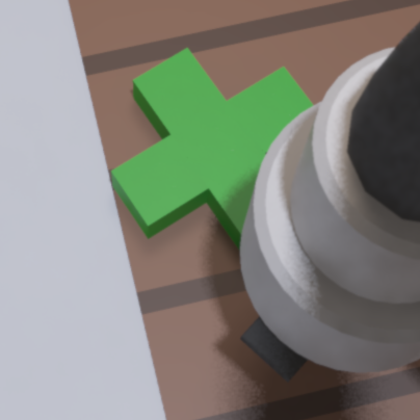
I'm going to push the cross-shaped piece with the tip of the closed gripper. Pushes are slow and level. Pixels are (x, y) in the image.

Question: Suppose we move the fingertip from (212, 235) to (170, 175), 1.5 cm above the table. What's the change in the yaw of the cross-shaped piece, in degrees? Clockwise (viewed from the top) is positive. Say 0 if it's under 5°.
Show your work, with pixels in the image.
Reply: In the image, it goes mostly up.
The center of mass is at (216, 152).
The push's line passes left of the center of mass.
Pushing up, left of the center of mass, turns it clockwise.
Answer: 21
